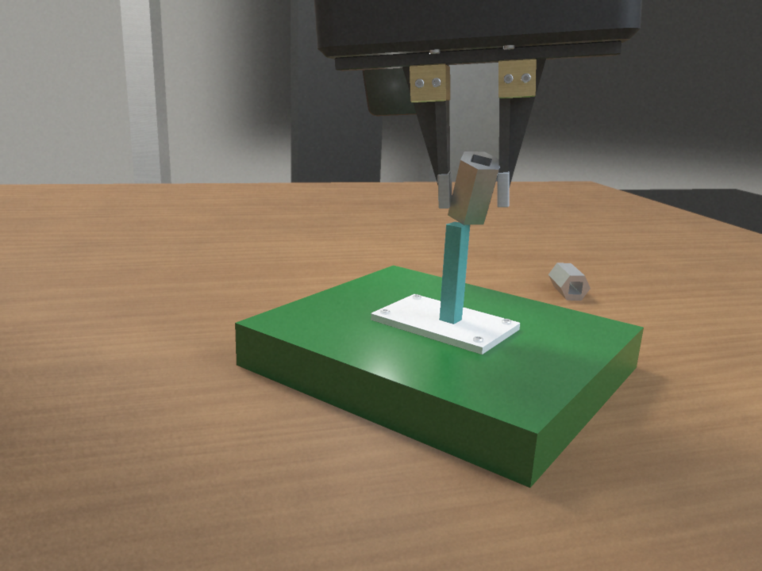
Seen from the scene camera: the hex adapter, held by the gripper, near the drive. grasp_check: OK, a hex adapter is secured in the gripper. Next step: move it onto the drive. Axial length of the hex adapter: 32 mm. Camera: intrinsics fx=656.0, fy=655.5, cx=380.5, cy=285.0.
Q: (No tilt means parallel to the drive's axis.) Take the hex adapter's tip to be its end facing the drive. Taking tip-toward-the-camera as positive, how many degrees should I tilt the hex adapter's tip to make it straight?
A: 17 degrees
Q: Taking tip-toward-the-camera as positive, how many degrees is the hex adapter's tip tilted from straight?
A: -17 degrees
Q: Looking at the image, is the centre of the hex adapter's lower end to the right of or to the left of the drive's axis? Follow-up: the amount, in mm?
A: Right, 4.3 mm
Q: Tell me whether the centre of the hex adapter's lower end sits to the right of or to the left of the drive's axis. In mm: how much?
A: Right, 4.3 mm
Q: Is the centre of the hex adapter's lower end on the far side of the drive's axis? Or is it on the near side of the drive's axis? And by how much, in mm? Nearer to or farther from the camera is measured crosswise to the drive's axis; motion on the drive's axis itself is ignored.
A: Can't tell exactly from this view: somewhere between 0.0 mm and 10.0 mm to the far side. A closer look or another angle would help.
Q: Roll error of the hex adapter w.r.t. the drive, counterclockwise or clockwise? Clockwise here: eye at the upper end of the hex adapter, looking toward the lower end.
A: Counterclockwise
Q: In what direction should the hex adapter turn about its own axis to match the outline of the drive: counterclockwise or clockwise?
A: Clockwise
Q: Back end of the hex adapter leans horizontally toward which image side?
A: Right
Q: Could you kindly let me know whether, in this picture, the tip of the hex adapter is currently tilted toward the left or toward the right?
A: The tip is tilted toward the left.
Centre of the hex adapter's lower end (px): [467, 215]
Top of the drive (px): [458, 224]
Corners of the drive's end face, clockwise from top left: [445, 224], [454, 221], [470, 224], [461, 227]
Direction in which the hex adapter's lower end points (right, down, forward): [-0.14, 0.80, 0.59]
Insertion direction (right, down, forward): [-0.04, 0.95, 0.32]
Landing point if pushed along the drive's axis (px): [466, 222]
